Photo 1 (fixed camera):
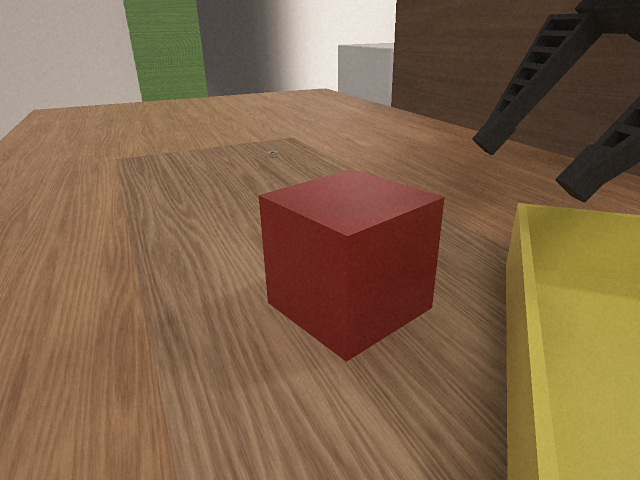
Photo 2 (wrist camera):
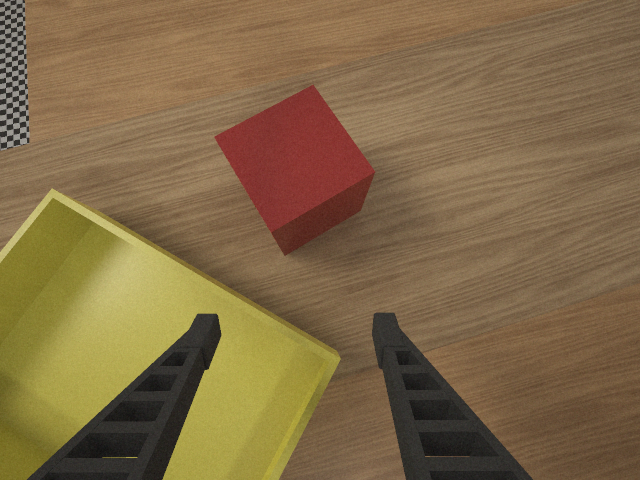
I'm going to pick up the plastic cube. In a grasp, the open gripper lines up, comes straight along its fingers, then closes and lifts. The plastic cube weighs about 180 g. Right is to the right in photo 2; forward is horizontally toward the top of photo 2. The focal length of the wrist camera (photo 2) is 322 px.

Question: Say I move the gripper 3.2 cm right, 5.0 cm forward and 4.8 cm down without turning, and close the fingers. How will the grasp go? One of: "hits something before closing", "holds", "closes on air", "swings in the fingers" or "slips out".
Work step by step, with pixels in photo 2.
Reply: Open fingertips: (303, 237) and (409, 236)
Their height above the table: 1.8 cm
Way in: a finger hits the plastic cube at (287, 238).
Answer: hits something before closing

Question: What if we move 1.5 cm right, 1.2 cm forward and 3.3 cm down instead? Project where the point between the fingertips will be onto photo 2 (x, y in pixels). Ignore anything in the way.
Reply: (330, 299)

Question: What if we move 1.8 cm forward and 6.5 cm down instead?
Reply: (304, 292)
